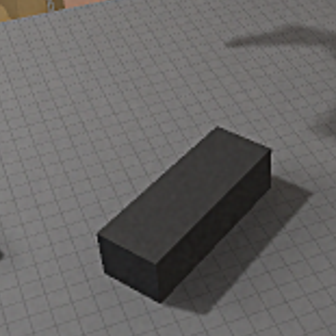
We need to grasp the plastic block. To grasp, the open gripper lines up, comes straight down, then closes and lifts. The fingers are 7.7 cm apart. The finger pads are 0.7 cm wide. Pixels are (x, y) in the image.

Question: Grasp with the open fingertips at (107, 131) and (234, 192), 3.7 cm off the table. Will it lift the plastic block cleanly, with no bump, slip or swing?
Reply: No
